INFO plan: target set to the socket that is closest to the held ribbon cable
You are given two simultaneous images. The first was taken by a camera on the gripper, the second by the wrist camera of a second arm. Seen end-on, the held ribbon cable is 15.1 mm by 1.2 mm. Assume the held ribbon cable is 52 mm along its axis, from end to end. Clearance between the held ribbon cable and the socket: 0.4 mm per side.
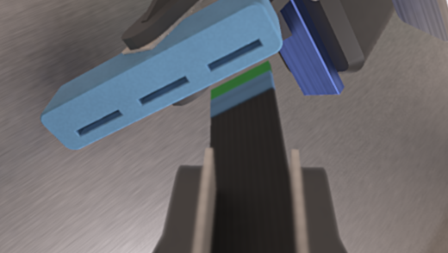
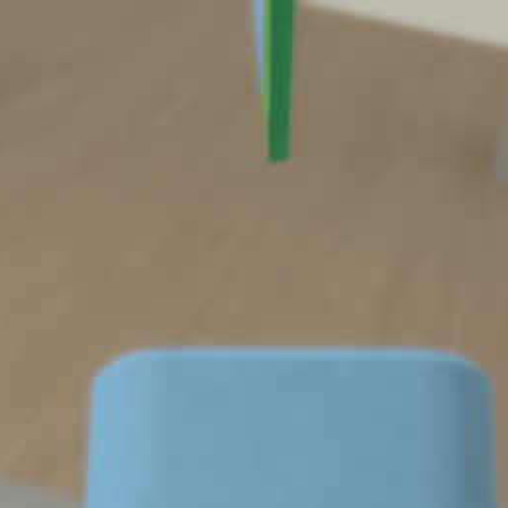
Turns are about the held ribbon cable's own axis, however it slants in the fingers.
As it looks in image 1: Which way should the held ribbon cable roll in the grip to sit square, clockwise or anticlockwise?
clockwise

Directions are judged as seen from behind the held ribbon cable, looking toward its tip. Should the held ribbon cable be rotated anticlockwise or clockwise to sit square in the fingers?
clockwise

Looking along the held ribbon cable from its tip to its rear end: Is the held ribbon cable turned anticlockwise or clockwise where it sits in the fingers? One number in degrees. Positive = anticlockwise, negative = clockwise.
-30

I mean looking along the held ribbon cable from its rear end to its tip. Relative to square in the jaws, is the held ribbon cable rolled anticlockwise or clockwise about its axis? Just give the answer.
anticlockwise
